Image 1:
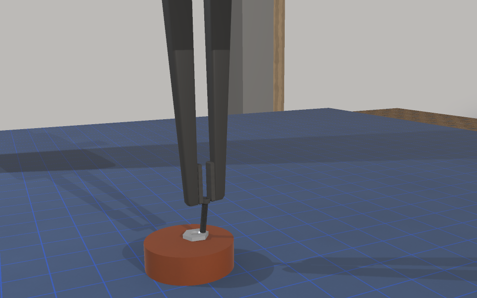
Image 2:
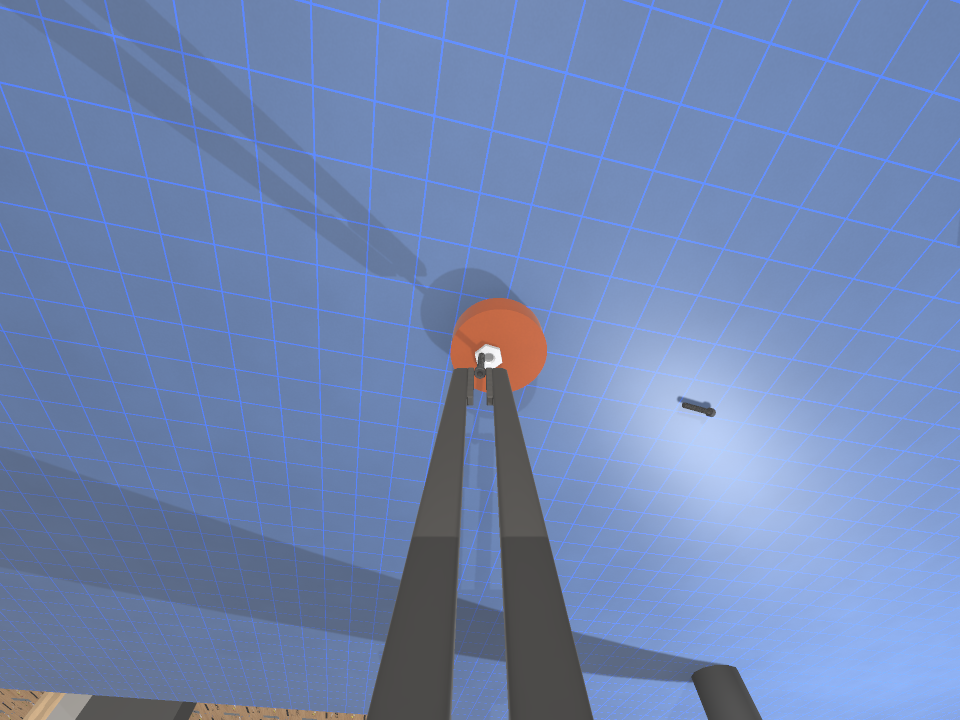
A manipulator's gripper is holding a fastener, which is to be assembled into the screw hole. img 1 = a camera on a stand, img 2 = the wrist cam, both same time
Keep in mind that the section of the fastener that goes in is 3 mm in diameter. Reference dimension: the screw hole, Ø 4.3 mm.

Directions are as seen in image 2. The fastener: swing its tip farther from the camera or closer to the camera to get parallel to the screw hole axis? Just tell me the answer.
closer

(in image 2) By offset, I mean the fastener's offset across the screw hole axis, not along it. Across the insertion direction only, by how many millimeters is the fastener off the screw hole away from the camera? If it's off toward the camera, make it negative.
-2 mm

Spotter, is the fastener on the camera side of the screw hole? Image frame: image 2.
Yes

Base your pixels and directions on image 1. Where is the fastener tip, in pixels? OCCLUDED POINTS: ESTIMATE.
(202, 231)

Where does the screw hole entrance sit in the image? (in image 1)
(195, 233)

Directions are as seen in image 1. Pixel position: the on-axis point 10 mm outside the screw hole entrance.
(195, 212)

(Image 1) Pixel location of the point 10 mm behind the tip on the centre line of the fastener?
(204, 212)

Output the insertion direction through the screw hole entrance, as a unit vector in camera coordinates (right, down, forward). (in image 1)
[0.01, 0.98, 0.20]

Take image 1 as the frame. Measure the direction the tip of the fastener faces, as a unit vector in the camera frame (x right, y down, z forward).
[-0.09, 0.97, 0.24]

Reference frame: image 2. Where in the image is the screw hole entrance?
(488, 358)

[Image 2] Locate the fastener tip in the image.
(481, 355)

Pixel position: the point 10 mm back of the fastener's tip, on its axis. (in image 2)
(480, 365)

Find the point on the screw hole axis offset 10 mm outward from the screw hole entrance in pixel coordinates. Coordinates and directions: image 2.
(489, 370)

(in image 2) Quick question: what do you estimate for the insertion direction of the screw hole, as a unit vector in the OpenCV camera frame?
[0.00, -0.51, 0.86]

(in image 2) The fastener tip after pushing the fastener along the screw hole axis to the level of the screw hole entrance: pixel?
(481, 355)

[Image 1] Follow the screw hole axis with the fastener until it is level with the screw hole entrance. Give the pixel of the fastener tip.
(202, 232)

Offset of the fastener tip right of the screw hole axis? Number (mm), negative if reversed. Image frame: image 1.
3
